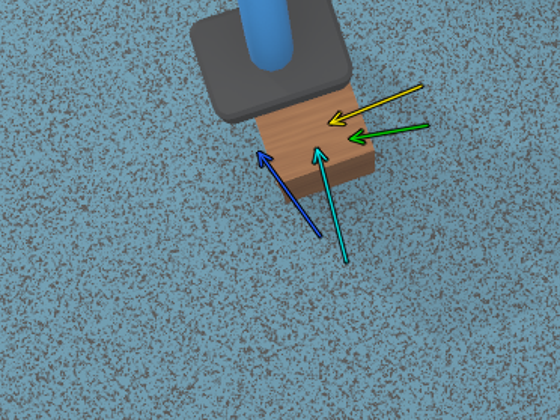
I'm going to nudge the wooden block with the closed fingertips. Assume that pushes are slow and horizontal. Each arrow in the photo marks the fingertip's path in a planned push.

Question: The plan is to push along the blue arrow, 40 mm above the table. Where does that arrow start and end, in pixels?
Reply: From [320, 236] to [259, 152]

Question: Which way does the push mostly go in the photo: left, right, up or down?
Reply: up

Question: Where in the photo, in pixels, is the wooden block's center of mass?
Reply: [314, 135]

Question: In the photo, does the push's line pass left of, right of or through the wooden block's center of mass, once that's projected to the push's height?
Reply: Left of it

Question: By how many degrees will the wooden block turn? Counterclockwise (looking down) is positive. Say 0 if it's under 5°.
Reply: -35
